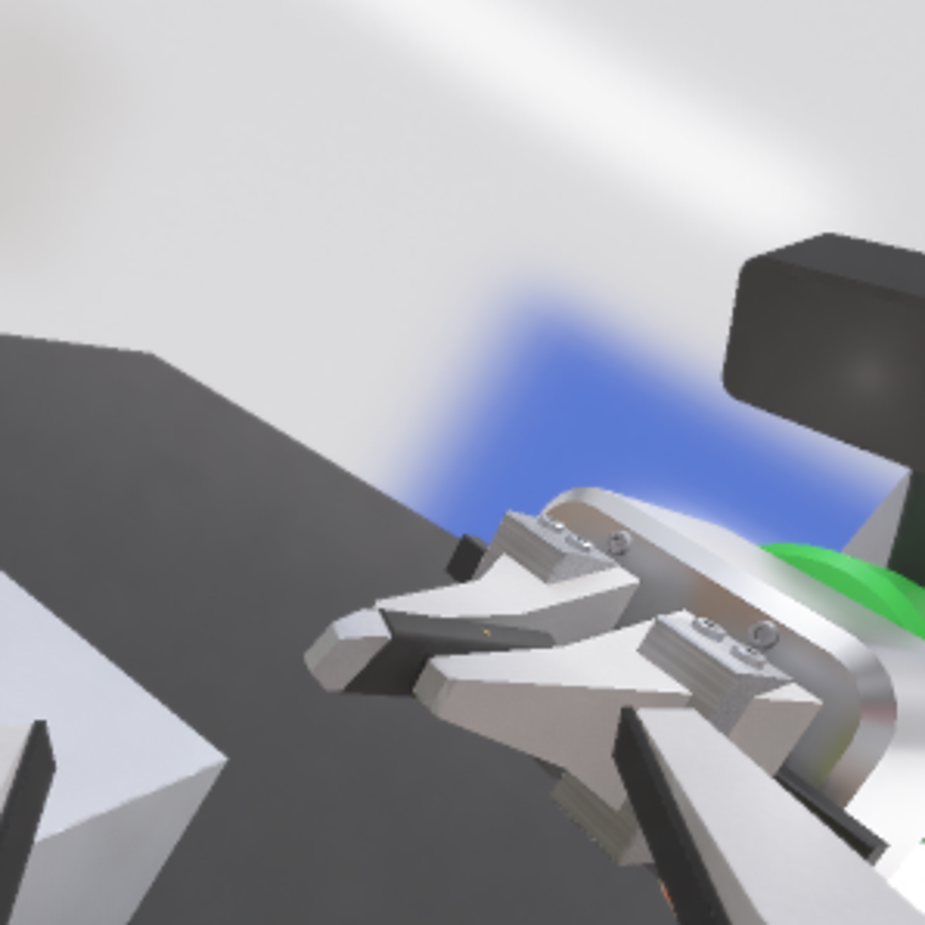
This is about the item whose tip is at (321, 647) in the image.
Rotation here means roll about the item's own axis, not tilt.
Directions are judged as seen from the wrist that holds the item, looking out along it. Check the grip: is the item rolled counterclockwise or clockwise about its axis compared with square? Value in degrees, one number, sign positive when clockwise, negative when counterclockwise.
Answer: -19

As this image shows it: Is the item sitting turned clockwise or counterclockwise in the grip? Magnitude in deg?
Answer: Clockwise, 19 deg

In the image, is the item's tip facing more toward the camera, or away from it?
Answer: Toward
